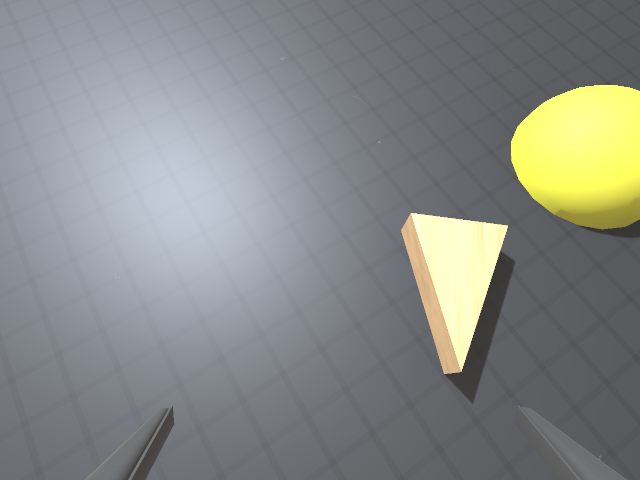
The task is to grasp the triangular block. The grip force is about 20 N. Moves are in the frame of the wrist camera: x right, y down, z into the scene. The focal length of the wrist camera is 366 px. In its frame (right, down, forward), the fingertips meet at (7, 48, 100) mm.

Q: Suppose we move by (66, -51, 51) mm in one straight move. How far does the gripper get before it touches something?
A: All the way

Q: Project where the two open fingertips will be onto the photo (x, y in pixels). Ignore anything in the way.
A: (384, 230) and (608, 233)

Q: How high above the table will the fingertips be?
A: 13 mm
